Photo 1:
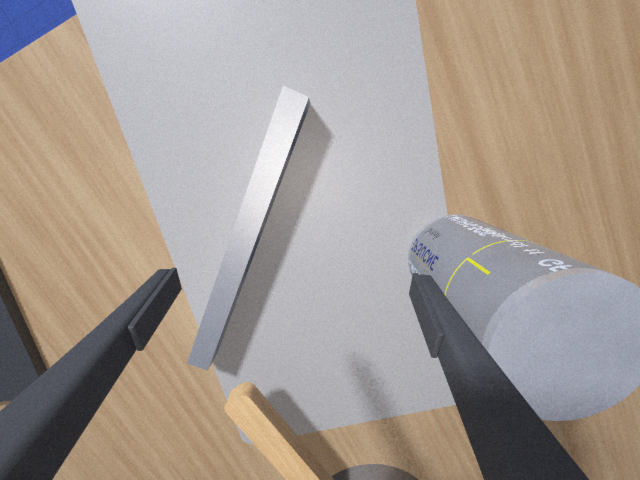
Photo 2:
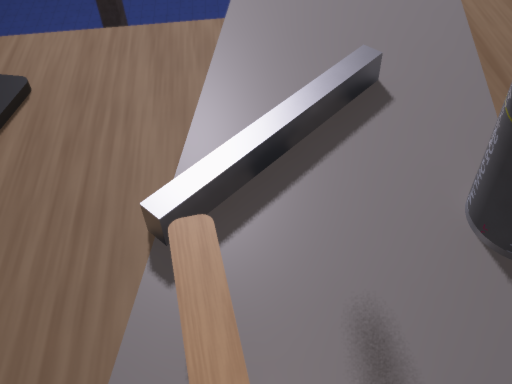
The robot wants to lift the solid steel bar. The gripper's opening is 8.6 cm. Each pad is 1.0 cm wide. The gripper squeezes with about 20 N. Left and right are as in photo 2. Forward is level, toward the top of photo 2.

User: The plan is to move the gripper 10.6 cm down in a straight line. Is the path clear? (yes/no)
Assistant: no
